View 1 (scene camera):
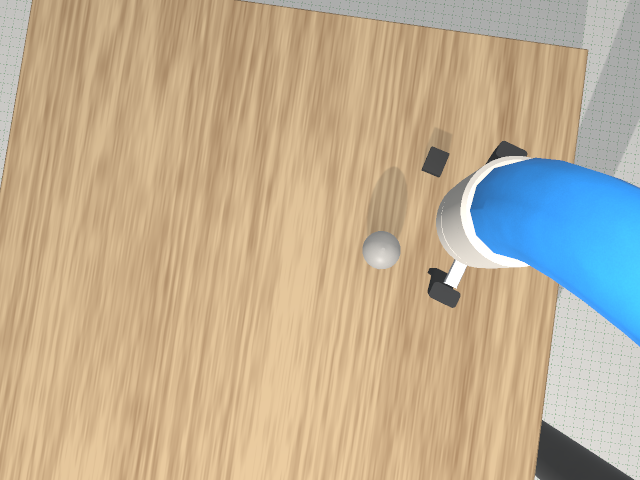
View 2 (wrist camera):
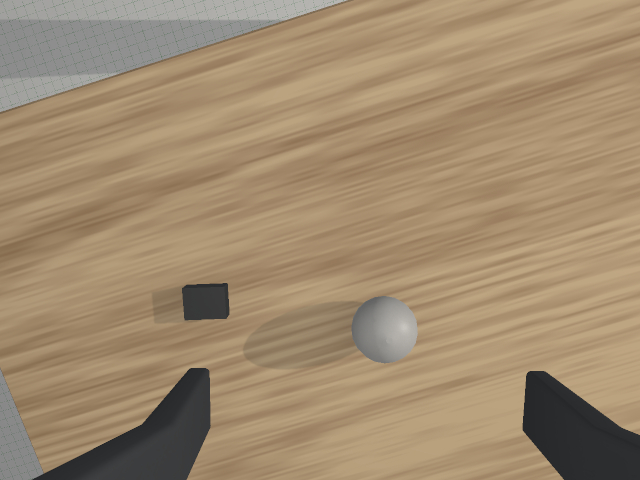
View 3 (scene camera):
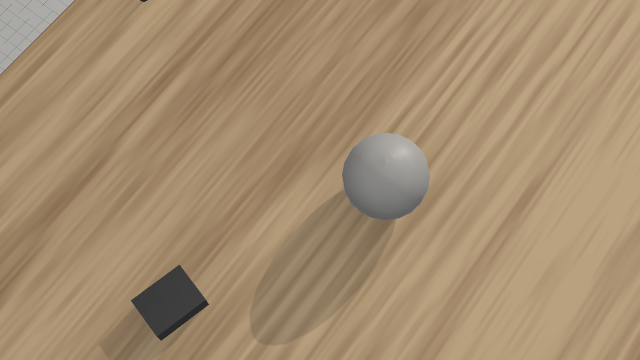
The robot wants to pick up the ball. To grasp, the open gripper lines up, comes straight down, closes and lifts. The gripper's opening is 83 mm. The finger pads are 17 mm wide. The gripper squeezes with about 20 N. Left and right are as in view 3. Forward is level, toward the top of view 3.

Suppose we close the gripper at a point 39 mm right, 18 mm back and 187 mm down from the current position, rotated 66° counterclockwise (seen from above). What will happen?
It's held firmly, and lifts cleanly.
